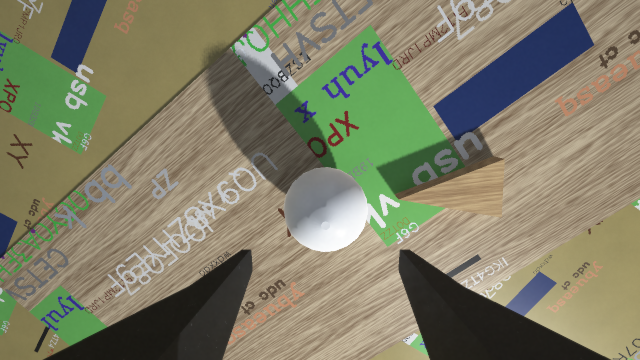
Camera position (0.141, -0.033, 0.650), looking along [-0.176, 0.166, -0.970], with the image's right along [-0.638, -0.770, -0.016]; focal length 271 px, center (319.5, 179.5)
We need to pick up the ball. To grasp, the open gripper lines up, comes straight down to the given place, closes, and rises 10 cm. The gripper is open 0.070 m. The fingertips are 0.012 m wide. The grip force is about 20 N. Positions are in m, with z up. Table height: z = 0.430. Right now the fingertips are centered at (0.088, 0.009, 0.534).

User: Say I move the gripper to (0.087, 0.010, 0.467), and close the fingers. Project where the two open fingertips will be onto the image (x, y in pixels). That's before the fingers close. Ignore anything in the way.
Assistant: (277, 212) and (375, 212)

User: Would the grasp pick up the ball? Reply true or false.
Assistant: true

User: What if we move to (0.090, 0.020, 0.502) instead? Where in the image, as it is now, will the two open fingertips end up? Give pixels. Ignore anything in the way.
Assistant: (249, 239) and (367, 239)

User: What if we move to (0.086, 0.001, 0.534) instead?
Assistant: (267, 252) and (415, 252)

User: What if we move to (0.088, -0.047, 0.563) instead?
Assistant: (349, 210) and (558, 210)
